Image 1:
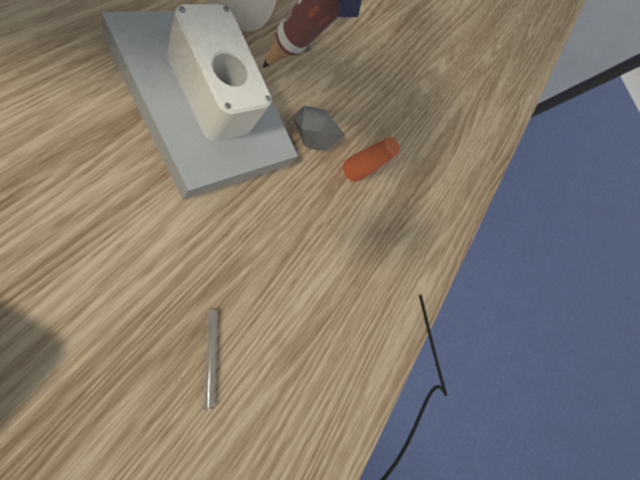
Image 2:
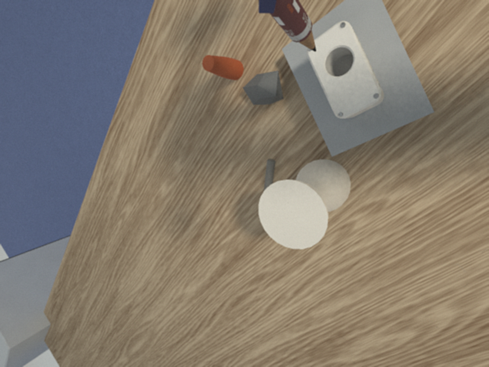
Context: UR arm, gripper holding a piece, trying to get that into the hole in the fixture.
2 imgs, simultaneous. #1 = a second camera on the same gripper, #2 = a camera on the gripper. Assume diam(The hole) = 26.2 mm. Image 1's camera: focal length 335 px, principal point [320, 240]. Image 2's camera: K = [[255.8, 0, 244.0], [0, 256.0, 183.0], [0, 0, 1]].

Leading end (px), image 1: [263, 66]
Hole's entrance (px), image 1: [231, 68]
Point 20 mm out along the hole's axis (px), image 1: [239, 50]
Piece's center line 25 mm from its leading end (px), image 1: [279, 50]
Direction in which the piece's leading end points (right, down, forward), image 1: [-0.53, -0.02, 0.85]
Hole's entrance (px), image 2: [338, 61]
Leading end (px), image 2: [315, 50]
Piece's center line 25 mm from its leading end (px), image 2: [306, 38]
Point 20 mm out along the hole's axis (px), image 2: [334, 58]
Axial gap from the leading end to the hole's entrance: 22.8 mm
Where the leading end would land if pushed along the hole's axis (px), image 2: [321, 55]
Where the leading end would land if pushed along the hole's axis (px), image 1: [252, 85]

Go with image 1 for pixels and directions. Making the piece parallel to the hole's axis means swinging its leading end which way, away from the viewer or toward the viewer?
Toward

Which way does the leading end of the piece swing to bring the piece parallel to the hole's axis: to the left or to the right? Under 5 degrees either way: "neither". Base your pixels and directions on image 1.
Right

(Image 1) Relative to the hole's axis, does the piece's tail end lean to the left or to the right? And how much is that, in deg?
6 degrees right

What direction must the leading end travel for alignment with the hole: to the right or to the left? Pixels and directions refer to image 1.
Left

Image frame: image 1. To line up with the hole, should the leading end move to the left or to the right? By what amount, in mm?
18.3 mm left
